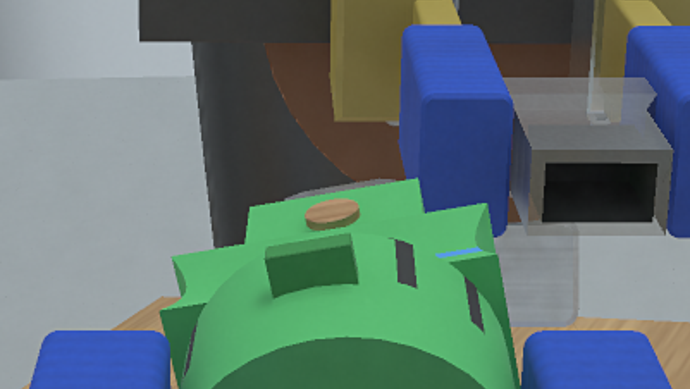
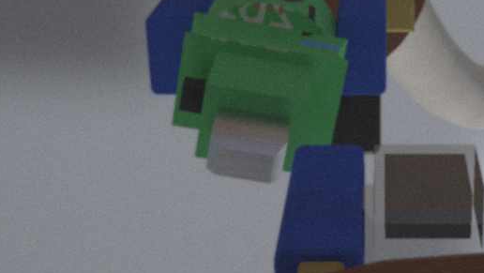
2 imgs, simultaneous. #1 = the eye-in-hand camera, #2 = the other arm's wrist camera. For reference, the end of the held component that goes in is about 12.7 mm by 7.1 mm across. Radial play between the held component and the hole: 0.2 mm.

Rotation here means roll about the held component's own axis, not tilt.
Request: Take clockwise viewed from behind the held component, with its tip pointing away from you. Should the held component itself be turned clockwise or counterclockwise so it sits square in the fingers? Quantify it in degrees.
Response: Clockwise, 12°
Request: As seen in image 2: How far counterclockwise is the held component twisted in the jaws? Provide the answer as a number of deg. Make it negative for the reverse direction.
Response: -12
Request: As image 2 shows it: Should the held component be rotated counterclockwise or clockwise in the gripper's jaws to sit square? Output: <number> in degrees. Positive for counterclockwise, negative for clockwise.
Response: 12
